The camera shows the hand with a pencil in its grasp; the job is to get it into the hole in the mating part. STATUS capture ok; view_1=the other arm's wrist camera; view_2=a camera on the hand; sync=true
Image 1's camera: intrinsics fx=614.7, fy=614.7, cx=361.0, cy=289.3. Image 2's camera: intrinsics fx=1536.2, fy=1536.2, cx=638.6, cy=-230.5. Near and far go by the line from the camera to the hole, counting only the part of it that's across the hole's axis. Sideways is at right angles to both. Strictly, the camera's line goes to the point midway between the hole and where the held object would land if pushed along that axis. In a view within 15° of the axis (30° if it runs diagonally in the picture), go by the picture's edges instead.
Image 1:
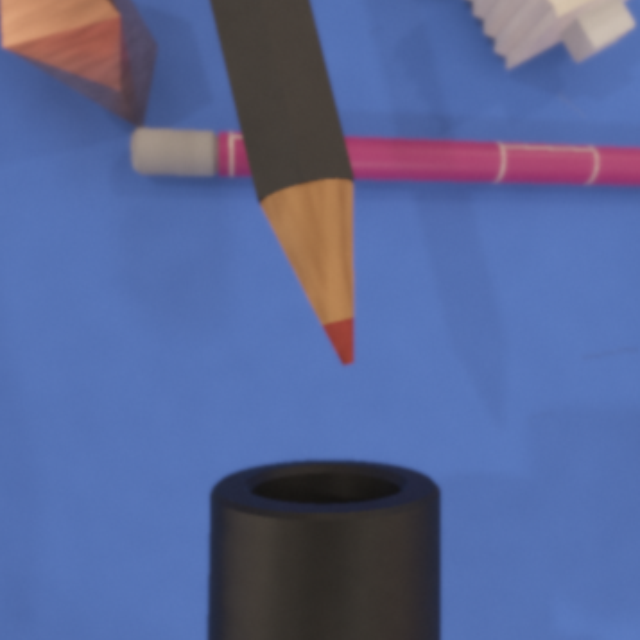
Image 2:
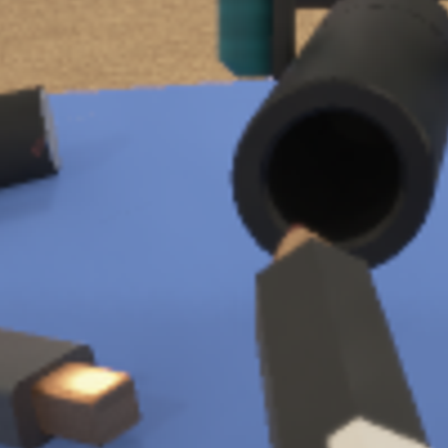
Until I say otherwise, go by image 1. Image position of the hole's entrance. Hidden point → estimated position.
[326, 481]
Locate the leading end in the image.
[348, 364]
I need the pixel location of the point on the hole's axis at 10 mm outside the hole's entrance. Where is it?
[327, 359]
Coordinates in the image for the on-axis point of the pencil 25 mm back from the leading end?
[280, 87]
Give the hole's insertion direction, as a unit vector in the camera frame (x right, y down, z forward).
[0.00, 1.00, -0.07]
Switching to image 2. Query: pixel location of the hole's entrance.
[333, 178]
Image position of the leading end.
[295, 230]
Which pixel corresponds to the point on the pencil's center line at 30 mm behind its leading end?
[331, 383]
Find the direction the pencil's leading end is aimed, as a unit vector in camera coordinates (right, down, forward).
[-0.29, -0.05, 0.95]
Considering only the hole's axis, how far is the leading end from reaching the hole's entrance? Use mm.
9.6 mm
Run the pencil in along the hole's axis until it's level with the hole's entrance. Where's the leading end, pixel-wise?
[314, 193]
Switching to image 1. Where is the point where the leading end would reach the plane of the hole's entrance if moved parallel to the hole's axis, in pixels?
[347, 477]
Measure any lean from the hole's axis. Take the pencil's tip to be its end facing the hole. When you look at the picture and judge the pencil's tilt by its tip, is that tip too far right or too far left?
The tip is too far right.
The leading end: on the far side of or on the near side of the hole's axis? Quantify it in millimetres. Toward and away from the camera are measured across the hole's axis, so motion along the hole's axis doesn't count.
far side, 1.4 mm
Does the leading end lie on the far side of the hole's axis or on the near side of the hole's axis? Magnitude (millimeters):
far side, 1.4 mm
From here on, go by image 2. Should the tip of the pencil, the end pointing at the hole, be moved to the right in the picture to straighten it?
Yes
